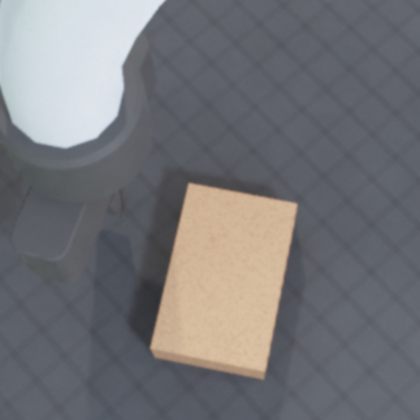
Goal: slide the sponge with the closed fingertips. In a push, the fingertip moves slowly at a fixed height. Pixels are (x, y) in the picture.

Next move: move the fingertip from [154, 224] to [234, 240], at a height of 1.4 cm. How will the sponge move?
It slides, and turns clockwise by about 30° (seen from above).
